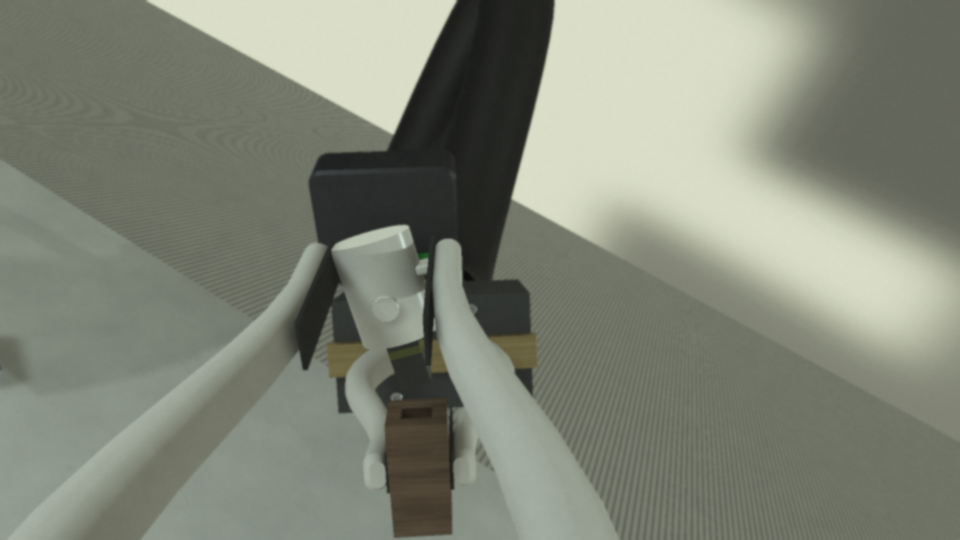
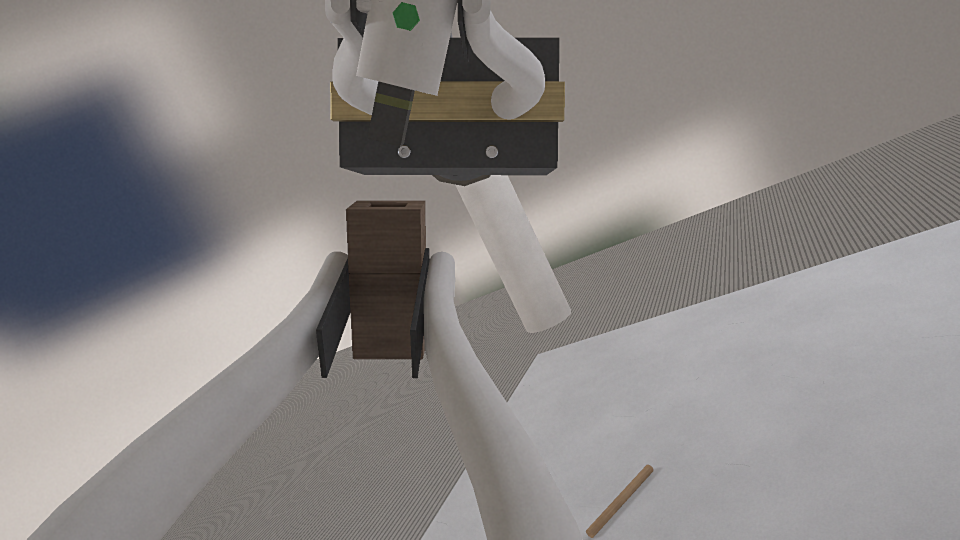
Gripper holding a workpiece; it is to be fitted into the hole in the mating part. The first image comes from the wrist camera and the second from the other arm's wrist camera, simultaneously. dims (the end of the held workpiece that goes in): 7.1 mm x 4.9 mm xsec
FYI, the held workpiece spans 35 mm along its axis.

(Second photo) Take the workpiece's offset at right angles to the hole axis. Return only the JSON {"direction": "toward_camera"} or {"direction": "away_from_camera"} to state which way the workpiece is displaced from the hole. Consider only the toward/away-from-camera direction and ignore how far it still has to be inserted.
{"direction": "away_from_camera"}
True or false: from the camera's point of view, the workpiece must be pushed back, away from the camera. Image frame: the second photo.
False
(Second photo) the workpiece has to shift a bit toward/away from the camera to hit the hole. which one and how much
toward, 8.1 mm
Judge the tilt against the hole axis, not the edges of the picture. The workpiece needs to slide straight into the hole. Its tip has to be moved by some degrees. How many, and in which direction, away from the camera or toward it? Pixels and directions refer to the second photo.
2 degrees, toward the camera.
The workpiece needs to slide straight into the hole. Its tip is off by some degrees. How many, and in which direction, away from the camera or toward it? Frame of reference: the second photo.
2 degrees, away from the camera.
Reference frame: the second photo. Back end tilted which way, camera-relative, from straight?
Toward the camera.
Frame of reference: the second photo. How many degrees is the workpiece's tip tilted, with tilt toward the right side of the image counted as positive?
-13°
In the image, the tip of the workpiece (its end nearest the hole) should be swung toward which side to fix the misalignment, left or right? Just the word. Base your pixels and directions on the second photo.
right
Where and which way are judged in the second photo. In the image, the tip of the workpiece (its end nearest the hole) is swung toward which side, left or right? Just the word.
left
